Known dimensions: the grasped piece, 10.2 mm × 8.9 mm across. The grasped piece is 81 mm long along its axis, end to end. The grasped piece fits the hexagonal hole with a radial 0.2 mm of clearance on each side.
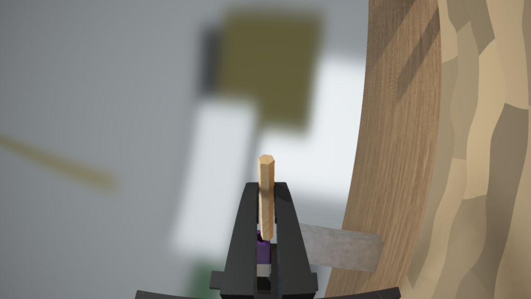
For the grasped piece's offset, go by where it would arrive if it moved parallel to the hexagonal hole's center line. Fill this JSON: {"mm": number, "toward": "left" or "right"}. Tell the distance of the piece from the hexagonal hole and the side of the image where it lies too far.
{"mm": 4.2, "toward": "right"}
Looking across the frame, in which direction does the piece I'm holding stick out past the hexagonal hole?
To the right.
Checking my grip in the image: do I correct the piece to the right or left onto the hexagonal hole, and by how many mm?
Left, 4.2 mm
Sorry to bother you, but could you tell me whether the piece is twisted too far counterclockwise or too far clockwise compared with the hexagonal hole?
Counterclockwise
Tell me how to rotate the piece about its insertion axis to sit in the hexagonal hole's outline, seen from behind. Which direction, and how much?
Clockwise, 19 degrees
